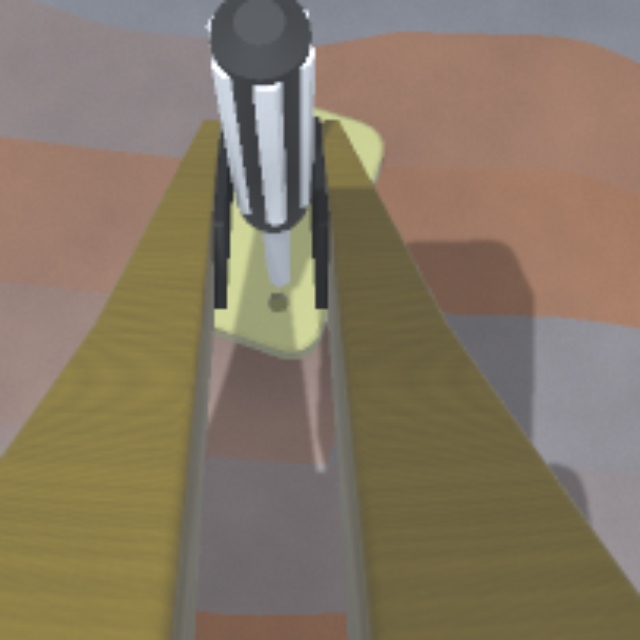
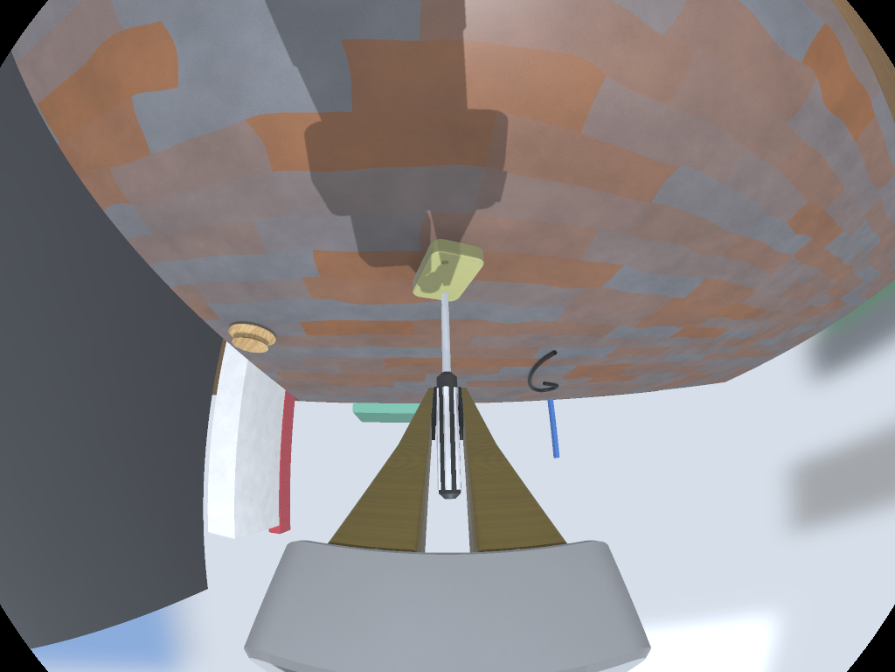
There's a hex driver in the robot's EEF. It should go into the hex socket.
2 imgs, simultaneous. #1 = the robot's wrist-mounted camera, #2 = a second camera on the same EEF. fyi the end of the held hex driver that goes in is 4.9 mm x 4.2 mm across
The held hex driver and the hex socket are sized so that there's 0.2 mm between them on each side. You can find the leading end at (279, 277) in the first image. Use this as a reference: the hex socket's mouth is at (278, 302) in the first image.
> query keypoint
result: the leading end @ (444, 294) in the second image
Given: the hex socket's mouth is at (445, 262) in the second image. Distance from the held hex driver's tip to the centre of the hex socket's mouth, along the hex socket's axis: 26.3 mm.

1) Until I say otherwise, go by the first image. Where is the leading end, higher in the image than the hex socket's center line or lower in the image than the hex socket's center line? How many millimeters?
lower, 0.5 mm
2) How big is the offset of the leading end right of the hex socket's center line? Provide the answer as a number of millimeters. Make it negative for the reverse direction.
1.1
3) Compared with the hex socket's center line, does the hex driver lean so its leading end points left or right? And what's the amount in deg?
left, 1°
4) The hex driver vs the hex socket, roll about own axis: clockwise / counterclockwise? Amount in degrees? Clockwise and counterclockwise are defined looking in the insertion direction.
Can't tell exactly from this view: probably between 3° clockwise and 34° counterclockwise. A closer look or another angle would help.
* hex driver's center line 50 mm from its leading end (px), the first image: (274, 210)
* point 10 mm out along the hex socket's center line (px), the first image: (276, 292)
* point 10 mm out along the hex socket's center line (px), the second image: (445, 274)
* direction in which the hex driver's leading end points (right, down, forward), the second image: [-0.03, -0.90, 0.43]
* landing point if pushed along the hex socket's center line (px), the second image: (443, 262)
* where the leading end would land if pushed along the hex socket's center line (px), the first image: (283, 304)
